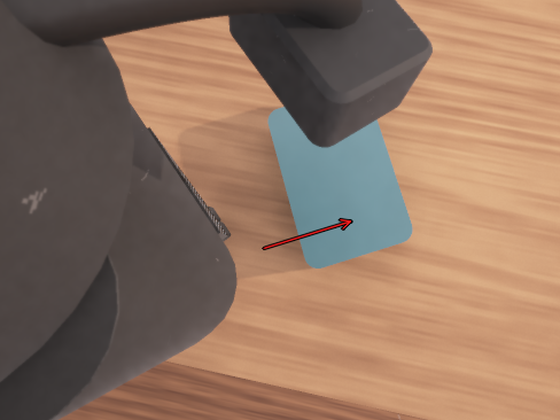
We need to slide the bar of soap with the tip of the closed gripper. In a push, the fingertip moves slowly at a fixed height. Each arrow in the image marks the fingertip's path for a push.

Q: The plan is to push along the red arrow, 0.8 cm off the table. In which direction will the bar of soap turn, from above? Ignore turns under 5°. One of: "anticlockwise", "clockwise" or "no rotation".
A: anticlockwise
